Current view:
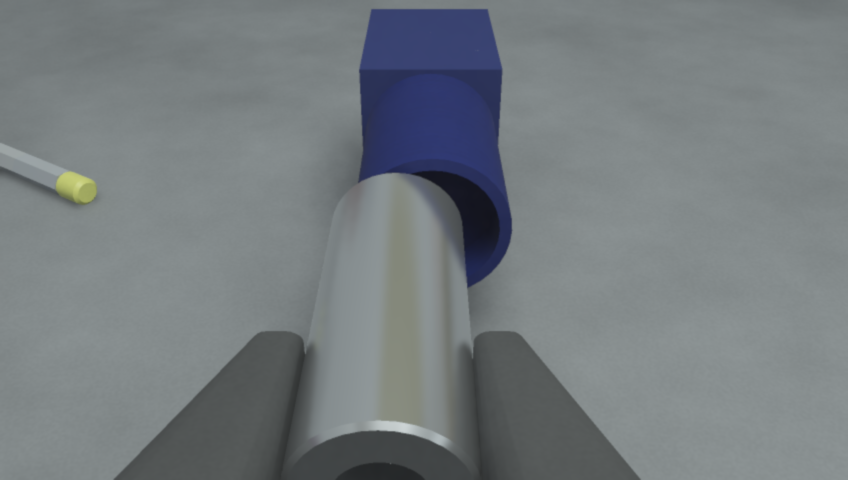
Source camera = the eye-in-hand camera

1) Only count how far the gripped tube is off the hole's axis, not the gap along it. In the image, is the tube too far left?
Yes
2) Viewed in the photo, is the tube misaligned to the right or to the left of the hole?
Left
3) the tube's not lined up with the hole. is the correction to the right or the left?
to the right
